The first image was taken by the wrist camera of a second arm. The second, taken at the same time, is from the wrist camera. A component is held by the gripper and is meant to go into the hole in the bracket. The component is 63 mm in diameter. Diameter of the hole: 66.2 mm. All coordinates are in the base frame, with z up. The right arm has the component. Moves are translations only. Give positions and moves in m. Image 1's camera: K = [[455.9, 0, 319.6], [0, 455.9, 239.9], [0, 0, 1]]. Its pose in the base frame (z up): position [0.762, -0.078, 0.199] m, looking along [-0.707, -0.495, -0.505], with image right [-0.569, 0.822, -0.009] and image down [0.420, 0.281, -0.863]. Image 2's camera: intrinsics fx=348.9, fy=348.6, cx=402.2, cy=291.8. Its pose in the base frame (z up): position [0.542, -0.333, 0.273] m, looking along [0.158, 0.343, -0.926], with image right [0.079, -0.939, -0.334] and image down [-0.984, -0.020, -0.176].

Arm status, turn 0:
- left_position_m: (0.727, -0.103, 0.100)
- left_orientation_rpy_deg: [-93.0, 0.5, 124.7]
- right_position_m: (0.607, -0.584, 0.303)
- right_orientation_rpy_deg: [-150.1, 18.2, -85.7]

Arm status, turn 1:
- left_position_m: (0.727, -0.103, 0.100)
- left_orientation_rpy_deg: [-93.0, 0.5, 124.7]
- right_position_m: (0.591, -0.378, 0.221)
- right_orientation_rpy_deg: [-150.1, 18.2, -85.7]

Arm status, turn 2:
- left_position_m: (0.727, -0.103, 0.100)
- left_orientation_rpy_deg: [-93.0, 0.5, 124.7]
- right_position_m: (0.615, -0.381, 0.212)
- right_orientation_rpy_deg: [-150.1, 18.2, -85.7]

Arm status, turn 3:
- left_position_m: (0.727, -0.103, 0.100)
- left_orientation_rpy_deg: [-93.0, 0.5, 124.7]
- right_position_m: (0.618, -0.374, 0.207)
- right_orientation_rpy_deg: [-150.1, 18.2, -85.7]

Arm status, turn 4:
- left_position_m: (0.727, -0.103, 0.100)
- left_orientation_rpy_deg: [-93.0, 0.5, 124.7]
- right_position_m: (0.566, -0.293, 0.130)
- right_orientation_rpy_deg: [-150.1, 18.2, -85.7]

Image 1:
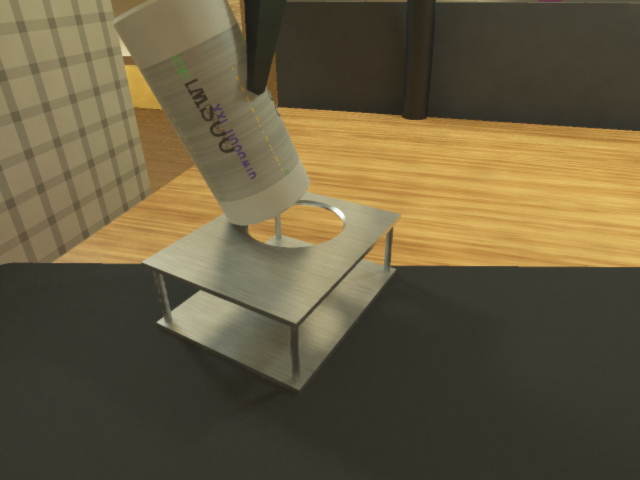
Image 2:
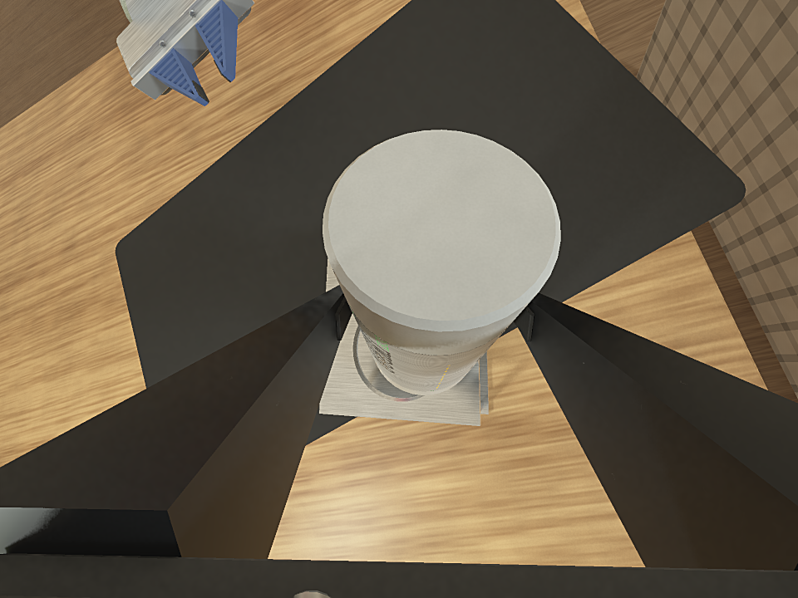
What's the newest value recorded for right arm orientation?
[-150.1, 18.2, -85.7]

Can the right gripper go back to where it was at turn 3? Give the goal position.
(0.618, -0.374, 0.207)
